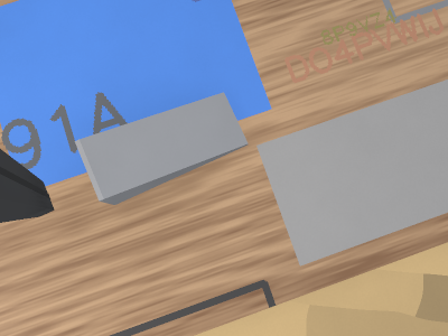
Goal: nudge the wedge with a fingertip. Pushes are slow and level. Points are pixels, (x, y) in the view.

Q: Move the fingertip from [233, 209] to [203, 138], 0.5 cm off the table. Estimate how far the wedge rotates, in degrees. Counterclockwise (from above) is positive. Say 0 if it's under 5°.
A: 24
